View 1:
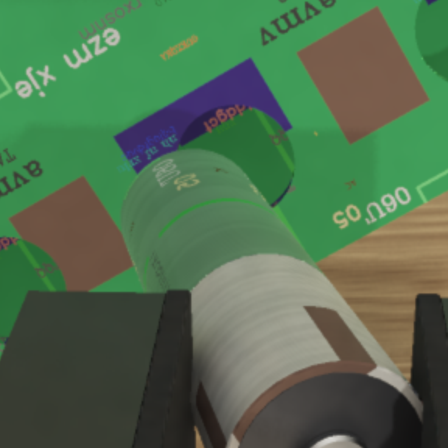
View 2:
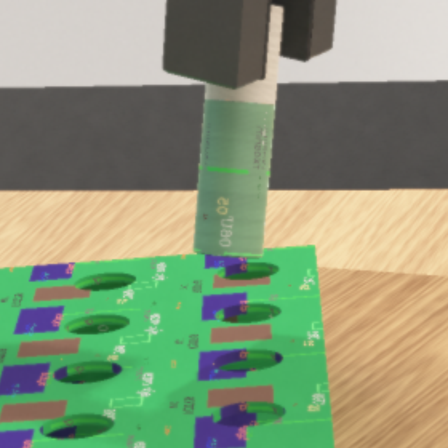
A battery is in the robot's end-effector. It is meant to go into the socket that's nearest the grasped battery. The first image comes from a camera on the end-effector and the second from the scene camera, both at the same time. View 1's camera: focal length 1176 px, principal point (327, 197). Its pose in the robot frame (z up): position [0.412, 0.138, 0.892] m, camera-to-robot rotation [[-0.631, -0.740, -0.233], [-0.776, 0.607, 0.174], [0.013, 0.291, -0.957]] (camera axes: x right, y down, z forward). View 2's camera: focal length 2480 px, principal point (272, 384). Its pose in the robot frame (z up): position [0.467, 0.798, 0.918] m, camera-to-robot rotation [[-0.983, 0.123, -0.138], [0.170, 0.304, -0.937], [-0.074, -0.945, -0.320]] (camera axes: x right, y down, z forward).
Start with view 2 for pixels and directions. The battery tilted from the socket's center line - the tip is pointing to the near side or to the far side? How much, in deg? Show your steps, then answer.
If it were straight, the battery would be seen about 74° from end-on
It's seen about 87° from end-on
Its rear end leans 87 - 74 = 13° to the far side, so its tip points to the near side
Answer: 13 degrees to the near side

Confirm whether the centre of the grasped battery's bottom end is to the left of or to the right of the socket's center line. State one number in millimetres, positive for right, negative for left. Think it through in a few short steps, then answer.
Tip at (227, 255), socket at (248, 360)
Gap along the axis ≈ 30.1 mm
Pushed straight in, it lands at (236, 364)
Its miss has a component of 12.0 px left
Scale that way ≈ 3.77 px/mm
Offset = 12.0 / 3.77 = 3.2 mm
Answer: -3.2

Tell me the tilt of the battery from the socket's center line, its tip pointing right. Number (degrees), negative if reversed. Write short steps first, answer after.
Tip at (227, 255)
30 mm back along its center line: (236, 140)
If it were straight, that would be at (218, 143)
The difference has a component of 18.9 px right
At about 3.88 px/mm, that's 18.9 / 3.88 = 4.9 mm
Its rear end leans asin(4.9 / 30) = 9° that way, so its tip points left
Answer: -9

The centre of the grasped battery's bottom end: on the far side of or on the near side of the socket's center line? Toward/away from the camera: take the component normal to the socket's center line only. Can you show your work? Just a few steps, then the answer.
View 2: tip at (227, 255), socket at (248, 360)
View 1: tip at (189, 215), socket at (235, 163)
Let g be the gap along the axis, d the offset away from view 2's camera, and s the offset to the right in view 2
s ≈ -3.2 mm
In view 2 it looks 27.7 mm out along the axis: 0.95 g + 0.31 d = 27.7
In view 1 it looks 8.0 mm out along the axis: 0.27 g - 0.69 d + 0.67 s = 8.0
Solving: g = 30.1 mm, d = -2.9 mm
Answer: near side
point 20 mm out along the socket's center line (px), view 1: (226, 201)
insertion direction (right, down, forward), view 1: [-0.01, -0.29, 0.96]
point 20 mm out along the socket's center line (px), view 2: (242, 288)
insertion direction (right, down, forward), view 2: [0.07, 0.94, 0.32]
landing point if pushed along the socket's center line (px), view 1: (208, 156)

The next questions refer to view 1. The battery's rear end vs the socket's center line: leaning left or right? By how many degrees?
16 degrees right

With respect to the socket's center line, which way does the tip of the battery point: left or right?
left
